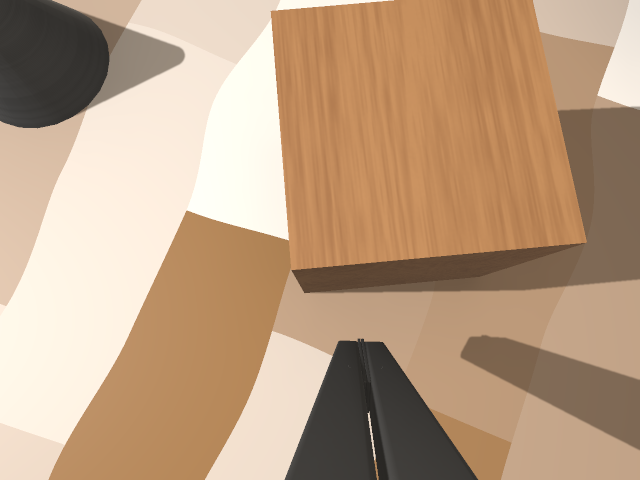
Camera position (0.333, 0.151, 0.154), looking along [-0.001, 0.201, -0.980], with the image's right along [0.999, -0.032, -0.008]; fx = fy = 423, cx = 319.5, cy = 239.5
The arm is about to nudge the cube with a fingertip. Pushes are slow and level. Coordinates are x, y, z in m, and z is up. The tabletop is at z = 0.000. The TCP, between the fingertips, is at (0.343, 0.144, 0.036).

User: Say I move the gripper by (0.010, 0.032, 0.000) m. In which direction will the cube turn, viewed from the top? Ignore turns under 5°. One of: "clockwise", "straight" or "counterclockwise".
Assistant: straight

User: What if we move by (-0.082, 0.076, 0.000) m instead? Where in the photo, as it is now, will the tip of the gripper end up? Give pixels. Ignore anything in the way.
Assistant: (76, 103)

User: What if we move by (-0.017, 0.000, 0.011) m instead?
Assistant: (292, 356)

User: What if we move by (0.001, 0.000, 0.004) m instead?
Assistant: (364, 352)

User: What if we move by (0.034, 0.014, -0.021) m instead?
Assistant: (458, 299)

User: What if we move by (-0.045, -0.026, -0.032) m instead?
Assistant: (219, 432)

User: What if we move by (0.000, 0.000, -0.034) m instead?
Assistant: (351, 346)

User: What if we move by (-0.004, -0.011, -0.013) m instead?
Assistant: (343, 388)
